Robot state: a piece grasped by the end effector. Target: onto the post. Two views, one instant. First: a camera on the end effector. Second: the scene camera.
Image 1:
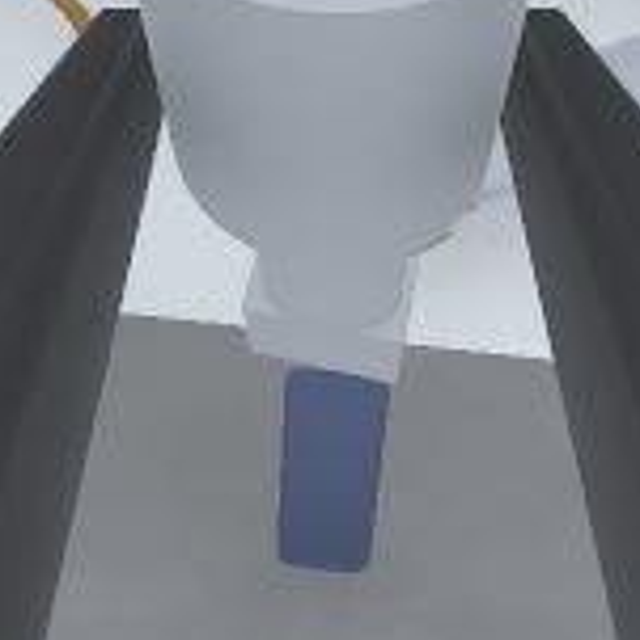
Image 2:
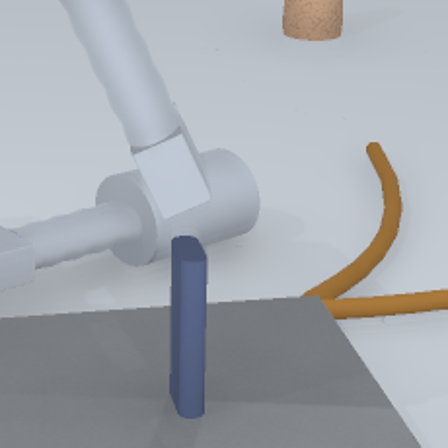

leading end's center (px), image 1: [331, 327]
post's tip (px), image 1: [337, 387]
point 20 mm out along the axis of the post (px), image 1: [347, 273]
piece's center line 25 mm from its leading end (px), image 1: [331, 246]
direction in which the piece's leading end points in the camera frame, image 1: [0.00, 0.57, 0.82]
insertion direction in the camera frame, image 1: [-0.06, 0.86, 0.52]
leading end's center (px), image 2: [184, 192]
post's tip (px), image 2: [189, 248]
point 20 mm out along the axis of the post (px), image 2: [190, 153]
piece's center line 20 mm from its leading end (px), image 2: [142, 104]
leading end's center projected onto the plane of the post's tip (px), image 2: [183, 246]
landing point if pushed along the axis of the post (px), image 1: [326, 391]

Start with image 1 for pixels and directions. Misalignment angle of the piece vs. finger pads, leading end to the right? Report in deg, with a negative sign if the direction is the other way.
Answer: 0

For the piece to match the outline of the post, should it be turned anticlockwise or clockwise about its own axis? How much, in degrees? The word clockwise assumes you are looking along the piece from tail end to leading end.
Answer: 7° anticlockwise

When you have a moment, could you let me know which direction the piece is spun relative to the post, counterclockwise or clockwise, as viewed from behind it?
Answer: Clockwise

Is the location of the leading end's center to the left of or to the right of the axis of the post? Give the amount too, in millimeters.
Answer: 1.4 mm left

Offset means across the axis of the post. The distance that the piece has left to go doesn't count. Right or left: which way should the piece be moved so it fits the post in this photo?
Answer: right

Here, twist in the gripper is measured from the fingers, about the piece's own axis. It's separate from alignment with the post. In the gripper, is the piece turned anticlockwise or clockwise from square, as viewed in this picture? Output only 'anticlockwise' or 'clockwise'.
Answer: clockwise

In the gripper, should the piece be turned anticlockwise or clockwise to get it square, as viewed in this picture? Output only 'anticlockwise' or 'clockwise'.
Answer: anticlockwise

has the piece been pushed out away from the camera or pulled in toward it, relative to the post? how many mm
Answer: pulled in toward the camera, 0.8 mm

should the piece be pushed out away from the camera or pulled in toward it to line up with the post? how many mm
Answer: pushed out away from the camera, 0.8 mm

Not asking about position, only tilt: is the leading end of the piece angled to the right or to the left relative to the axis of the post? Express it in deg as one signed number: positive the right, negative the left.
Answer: 1

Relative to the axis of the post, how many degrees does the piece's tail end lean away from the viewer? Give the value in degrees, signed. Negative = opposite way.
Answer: -25

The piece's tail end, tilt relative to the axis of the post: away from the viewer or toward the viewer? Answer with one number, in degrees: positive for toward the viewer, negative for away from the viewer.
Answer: 25

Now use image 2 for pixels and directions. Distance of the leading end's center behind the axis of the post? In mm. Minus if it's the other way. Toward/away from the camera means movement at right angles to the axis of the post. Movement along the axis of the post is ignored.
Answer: 1.2

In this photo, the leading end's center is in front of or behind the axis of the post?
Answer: behind
